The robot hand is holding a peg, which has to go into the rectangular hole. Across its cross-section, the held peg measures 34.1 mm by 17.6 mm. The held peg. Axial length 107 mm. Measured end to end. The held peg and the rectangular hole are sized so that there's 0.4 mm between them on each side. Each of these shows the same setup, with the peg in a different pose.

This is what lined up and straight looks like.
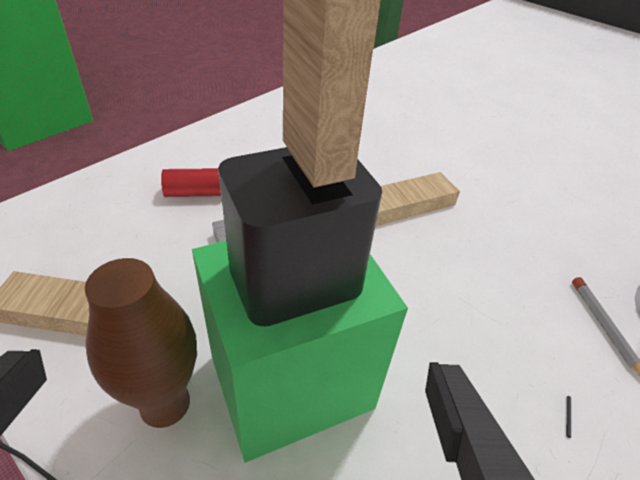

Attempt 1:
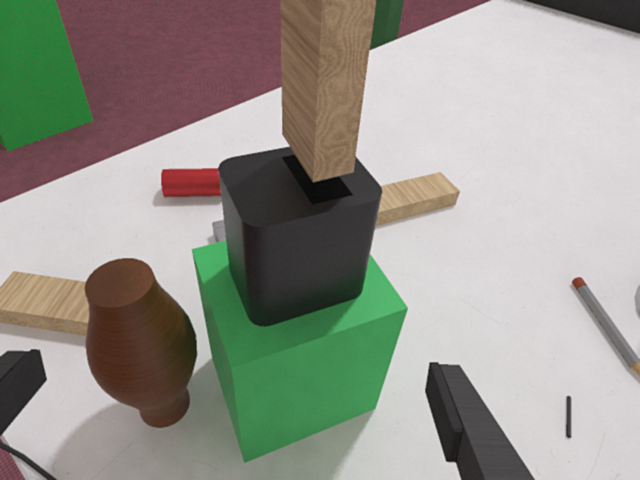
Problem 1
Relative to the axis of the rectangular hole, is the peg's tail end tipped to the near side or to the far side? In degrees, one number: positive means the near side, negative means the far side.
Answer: 2
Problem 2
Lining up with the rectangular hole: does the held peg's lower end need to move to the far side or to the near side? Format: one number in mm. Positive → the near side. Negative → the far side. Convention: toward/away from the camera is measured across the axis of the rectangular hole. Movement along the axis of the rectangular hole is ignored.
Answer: 3.0
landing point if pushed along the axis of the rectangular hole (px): [315, 171]
